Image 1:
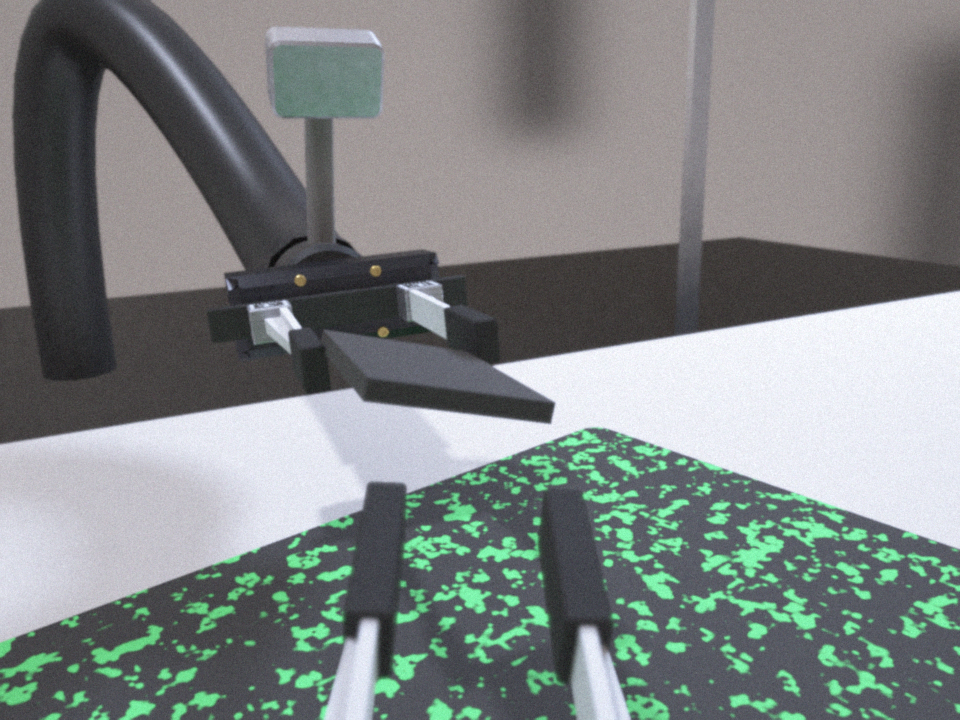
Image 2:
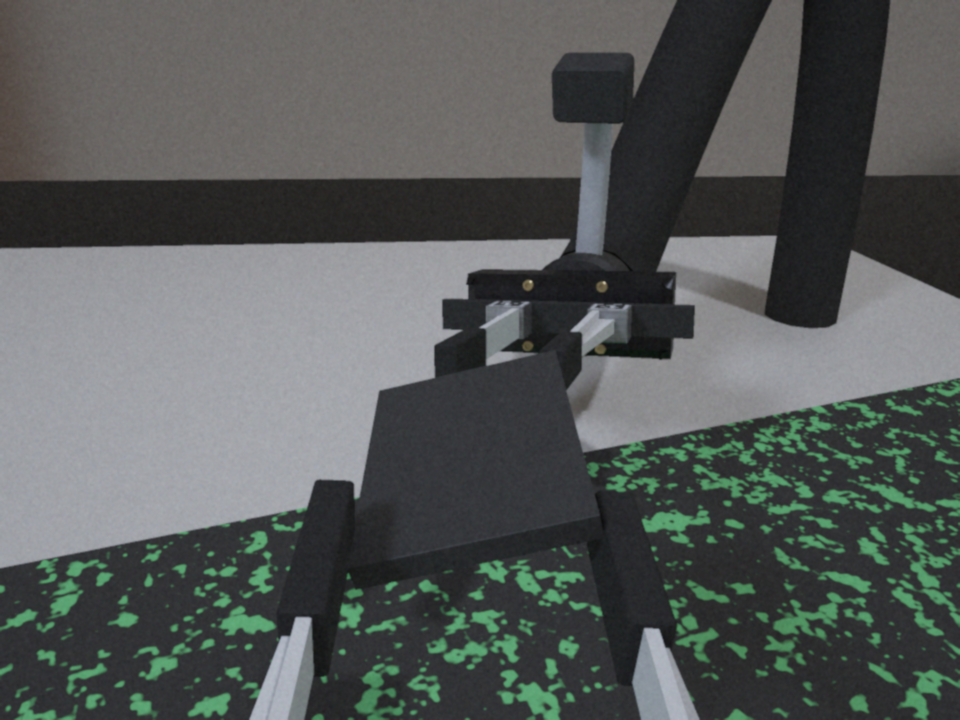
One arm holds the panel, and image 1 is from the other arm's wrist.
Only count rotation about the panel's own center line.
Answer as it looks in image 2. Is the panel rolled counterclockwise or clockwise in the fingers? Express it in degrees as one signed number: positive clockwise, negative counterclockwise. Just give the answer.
-18
